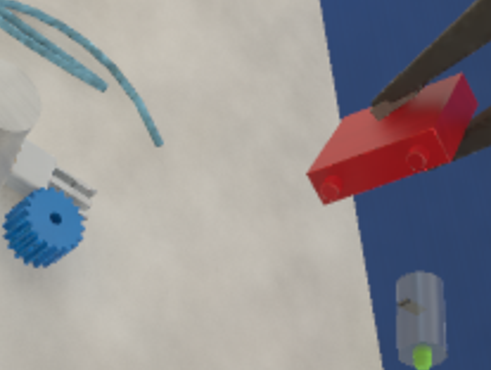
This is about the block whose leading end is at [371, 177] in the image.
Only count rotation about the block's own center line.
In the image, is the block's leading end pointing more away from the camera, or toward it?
toward

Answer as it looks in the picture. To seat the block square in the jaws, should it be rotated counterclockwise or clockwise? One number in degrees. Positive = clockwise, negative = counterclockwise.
-13
